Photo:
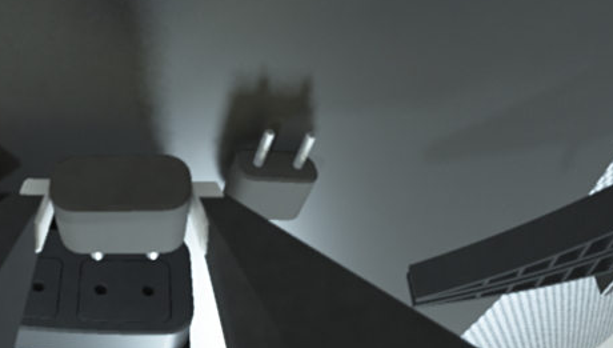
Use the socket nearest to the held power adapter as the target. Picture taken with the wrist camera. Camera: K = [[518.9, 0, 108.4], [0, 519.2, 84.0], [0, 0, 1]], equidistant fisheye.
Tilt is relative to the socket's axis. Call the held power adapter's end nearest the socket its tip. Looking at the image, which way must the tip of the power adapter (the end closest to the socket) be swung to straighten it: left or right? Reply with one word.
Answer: left

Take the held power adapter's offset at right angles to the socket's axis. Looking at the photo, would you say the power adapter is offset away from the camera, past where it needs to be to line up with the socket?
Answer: No

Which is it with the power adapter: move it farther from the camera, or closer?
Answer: Move it farther from the camera, 4.0 mm.

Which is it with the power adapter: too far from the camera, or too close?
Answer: Too close to the camera, 4.0 mm.

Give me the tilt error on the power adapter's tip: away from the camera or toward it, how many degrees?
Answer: Away from the camera, 9°

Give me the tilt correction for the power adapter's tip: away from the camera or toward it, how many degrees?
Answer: Toward the camera, 9°
